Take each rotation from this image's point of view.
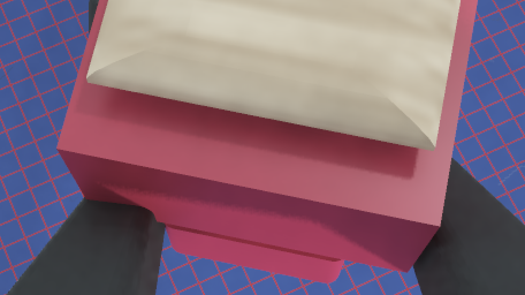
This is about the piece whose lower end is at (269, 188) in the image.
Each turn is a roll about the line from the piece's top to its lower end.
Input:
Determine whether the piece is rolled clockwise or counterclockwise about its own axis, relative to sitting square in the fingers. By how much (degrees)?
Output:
13° clockwise

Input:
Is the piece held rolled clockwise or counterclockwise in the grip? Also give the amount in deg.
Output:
13° clockwise

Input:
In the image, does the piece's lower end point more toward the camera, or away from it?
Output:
Away
